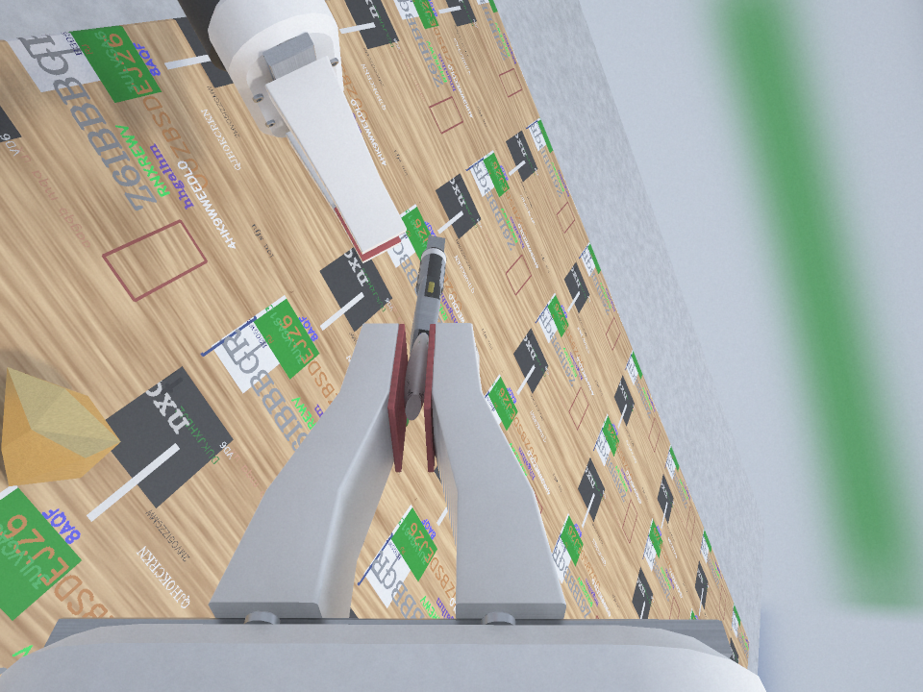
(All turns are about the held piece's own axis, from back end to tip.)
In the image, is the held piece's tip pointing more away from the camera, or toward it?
Away

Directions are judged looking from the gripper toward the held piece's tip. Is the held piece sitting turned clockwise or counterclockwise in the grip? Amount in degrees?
Clockwise, 11.3 degrees
